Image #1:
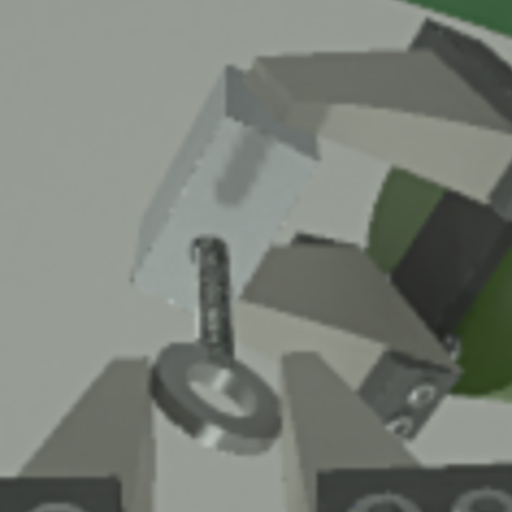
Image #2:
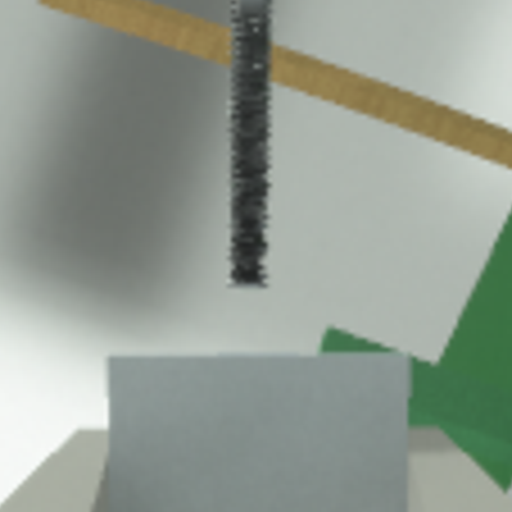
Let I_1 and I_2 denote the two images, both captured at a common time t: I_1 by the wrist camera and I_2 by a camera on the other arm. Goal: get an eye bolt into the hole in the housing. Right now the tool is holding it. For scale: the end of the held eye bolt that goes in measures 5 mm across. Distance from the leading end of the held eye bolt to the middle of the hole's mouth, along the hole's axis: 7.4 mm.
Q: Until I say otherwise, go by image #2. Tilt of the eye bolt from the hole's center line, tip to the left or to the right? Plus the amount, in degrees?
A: Left, 1°
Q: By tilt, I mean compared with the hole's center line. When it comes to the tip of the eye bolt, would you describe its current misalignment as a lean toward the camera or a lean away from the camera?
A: Away
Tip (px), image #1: [212, 250]
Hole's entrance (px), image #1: [204, 251]
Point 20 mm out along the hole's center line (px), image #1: [201, 316]
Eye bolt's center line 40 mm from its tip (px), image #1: [216, 401]
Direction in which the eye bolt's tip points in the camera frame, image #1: [0.01, -0.50, 0.86]
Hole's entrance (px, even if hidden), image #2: [210, 354]
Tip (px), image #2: [247, 288]
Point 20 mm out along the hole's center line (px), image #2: [211, 176]
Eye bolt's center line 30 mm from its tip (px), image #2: [251, 25]
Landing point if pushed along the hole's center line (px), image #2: [247, 354]
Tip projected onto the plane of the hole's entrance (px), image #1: [213, 228]
